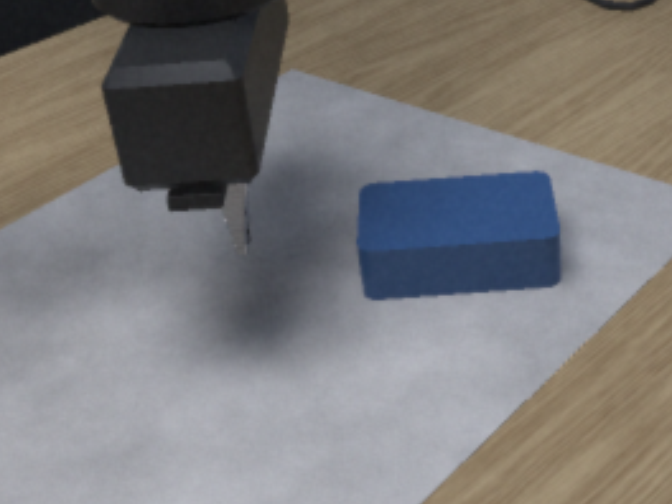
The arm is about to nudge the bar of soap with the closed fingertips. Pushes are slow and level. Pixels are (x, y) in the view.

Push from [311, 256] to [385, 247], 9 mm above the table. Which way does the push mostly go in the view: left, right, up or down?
right

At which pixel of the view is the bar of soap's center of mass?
[458, 233]

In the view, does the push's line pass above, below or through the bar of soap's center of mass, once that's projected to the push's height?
Through it

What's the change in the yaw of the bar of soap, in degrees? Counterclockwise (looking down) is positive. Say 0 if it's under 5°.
0
